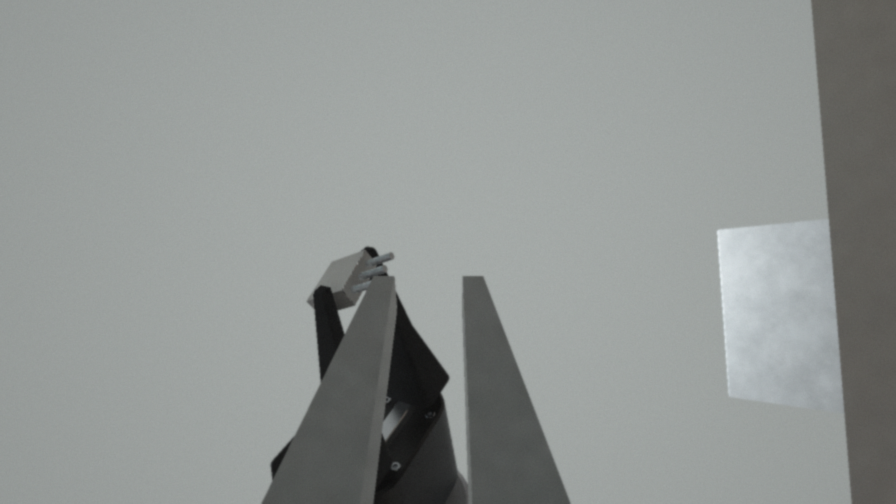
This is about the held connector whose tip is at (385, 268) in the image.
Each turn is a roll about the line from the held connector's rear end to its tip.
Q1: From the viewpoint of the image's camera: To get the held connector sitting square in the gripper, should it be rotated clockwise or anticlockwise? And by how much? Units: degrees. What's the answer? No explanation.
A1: Clockwise, 12°
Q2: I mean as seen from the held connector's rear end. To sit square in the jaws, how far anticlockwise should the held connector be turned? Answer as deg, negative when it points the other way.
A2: 12
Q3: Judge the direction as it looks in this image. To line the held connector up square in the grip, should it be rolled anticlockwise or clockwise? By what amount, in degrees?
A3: Clockwise, 12°
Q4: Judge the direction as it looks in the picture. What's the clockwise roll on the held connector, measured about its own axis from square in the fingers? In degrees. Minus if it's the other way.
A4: -12
